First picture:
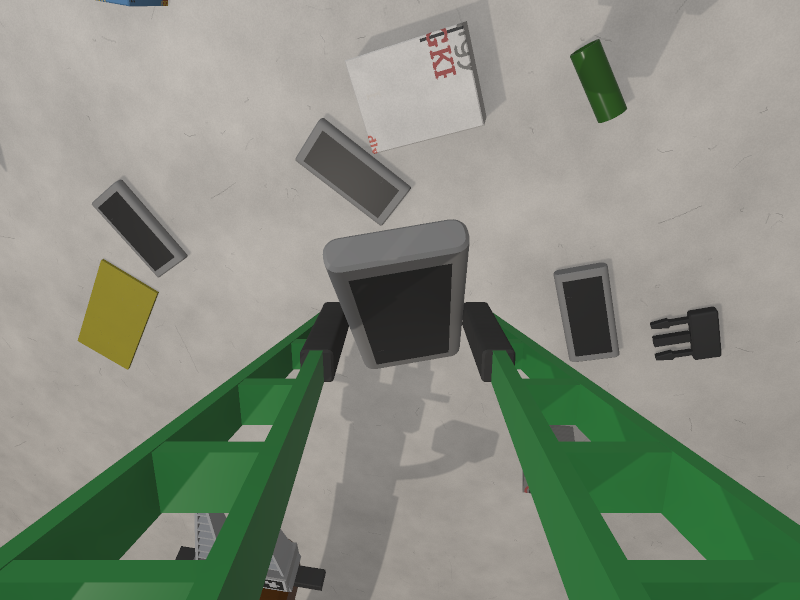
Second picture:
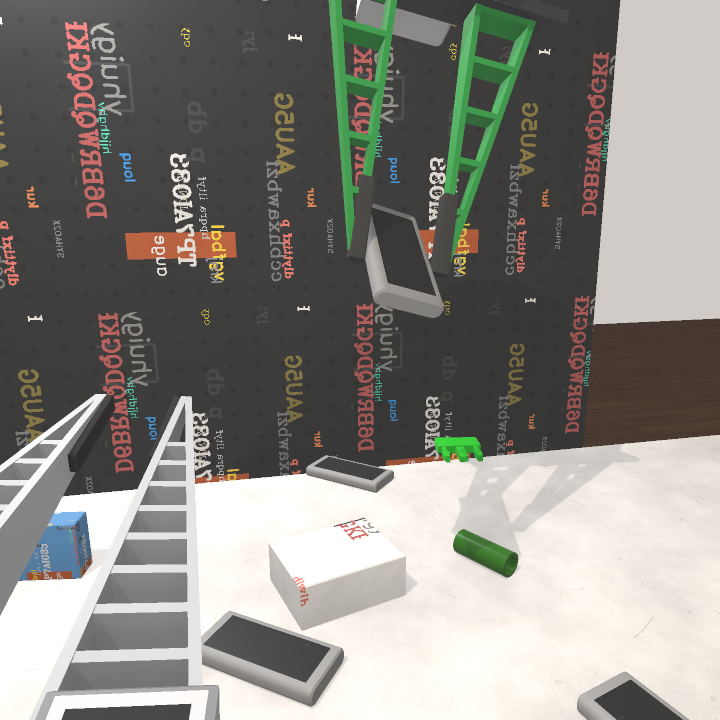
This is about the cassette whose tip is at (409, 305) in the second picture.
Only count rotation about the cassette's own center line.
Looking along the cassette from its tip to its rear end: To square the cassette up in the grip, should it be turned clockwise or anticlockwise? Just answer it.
anticlockwise

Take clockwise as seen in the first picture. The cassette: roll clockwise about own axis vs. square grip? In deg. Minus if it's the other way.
-9

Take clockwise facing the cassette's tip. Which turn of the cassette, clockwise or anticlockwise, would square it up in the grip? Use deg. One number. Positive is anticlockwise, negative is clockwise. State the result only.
9

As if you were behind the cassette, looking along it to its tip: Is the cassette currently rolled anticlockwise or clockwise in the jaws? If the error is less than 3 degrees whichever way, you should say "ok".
anticlockwise
